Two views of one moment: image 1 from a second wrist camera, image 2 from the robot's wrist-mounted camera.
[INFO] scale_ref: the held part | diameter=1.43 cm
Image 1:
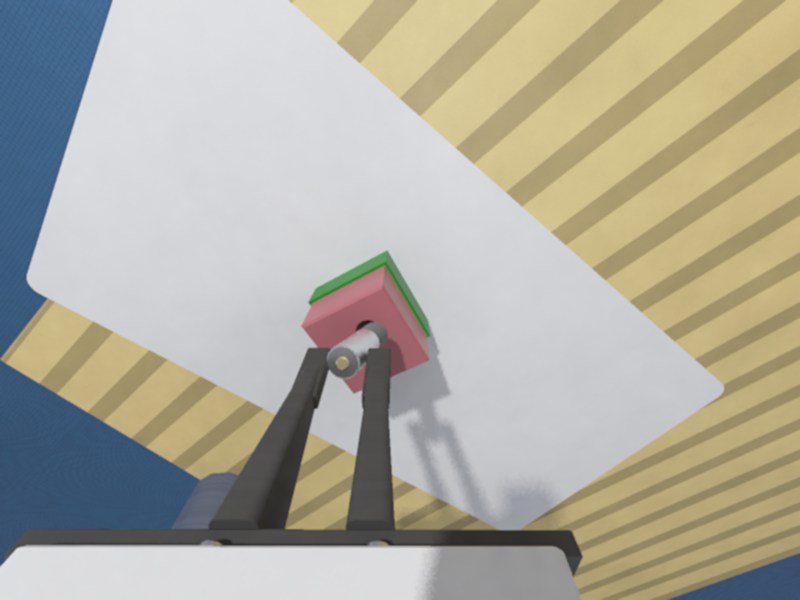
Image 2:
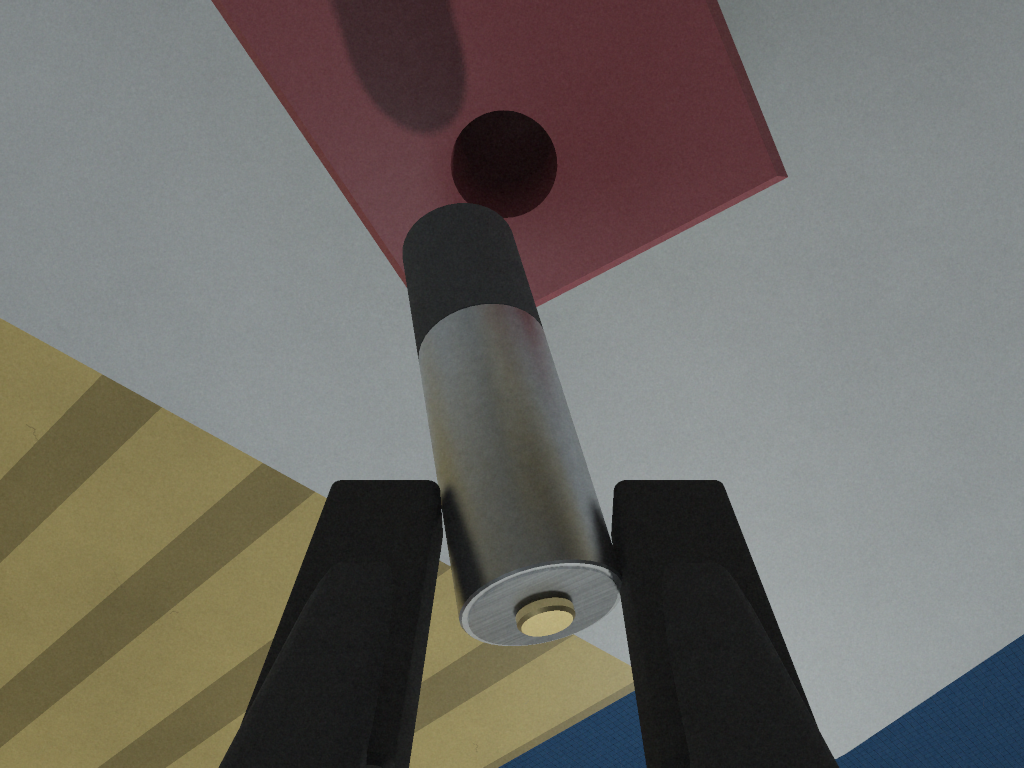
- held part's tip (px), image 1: [375, 334]
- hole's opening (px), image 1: [368, 330]
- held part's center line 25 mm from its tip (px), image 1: [361, 346]
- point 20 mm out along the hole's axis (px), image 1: [365, 349]
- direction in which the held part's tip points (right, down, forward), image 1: [0.19, -0.12, 0.97]
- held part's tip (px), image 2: [458, 249]
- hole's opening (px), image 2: [503, 165]
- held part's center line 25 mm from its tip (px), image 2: [492, 393]
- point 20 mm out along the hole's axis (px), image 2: [499, 207]
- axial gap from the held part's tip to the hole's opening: 15 mm
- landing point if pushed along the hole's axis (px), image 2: [466, 213]
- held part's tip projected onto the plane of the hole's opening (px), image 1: [377, 321]

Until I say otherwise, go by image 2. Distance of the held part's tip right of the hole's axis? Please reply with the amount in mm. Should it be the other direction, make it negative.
-4

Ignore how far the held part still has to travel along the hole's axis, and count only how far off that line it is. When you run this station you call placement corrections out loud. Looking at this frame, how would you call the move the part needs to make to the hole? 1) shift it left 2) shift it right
2

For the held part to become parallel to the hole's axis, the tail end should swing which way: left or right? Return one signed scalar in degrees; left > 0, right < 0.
+15

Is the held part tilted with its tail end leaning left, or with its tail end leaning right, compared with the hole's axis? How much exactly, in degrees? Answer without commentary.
15 deg right

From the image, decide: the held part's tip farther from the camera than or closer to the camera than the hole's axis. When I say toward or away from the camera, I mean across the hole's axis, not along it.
farther

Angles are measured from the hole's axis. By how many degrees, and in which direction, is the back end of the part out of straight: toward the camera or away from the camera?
16°, away from the camera

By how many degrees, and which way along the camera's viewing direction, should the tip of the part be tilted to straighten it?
16° away from the camera
